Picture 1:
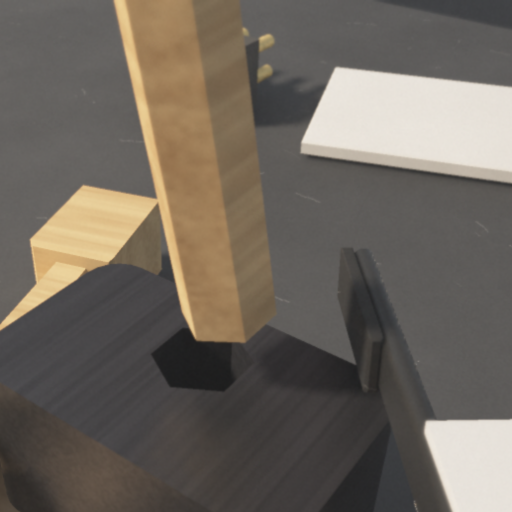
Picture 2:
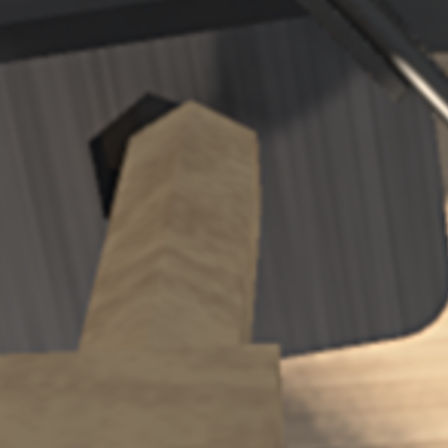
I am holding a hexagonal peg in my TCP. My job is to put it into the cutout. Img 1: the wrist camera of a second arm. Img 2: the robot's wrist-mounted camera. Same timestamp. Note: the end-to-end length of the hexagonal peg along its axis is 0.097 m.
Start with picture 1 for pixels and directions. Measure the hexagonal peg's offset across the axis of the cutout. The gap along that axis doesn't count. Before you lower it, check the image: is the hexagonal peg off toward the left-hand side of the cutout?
No
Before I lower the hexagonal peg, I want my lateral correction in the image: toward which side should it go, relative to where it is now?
The left.
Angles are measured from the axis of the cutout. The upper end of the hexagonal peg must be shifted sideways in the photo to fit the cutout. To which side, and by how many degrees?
Right, 8.9°
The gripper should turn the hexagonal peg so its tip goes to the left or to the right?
So the tip goes to the left.
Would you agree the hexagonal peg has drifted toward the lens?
Yes
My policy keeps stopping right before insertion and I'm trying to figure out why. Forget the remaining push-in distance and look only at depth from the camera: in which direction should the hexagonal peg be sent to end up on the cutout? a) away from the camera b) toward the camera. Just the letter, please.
a
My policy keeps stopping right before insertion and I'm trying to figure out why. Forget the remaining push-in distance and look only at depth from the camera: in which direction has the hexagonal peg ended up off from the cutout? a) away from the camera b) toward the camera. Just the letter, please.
b
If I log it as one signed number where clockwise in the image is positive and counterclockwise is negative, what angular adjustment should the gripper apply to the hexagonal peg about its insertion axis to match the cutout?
-5.7°
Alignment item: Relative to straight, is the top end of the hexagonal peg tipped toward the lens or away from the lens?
The top end is tipped 2.8° toward the lens.
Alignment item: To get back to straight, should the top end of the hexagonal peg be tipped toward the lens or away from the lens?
The top end should be tipped 2.8° away from the lens.
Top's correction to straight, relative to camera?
2.8° away from the camera.
